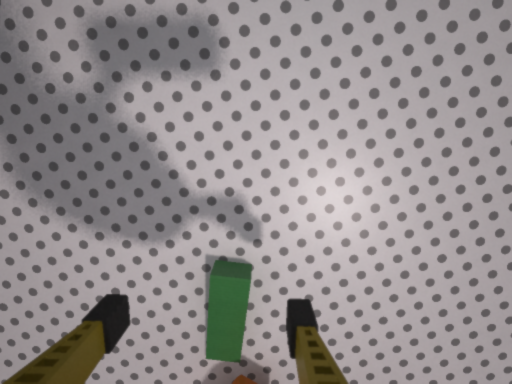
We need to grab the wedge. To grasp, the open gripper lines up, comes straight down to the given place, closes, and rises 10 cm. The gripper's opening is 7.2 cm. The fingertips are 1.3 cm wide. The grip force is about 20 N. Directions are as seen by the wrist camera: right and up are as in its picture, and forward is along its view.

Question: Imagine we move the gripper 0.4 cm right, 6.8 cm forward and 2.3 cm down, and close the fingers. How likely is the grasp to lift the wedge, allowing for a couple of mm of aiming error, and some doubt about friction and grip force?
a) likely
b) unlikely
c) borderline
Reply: a
